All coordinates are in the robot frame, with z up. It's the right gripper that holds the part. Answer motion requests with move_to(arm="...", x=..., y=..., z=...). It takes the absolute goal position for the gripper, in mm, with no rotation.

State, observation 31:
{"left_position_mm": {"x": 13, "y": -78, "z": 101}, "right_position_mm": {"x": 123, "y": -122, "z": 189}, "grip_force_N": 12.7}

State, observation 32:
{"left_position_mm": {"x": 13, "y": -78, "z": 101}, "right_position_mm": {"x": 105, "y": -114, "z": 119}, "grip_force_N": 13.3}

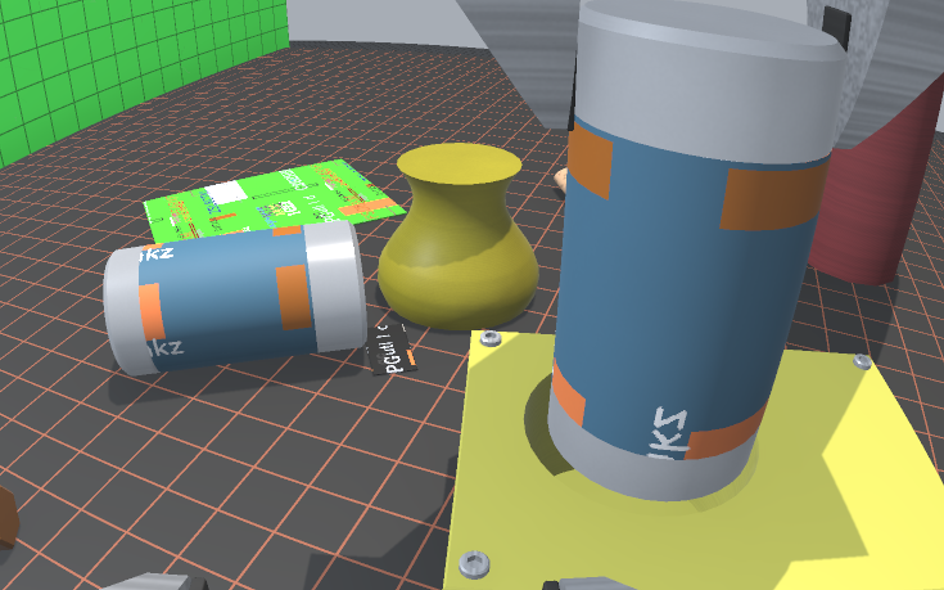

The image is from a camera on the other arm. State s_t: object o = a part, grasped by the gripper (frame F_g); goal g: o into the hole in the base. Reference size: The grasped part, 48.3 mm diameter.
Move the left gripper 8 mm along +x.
move_to(arm="left", x=21, y=-78, z=101)

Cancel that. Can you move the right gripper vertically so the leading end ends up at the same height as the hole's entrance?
move_to(arm="right", x=105, y=-114, z=116)
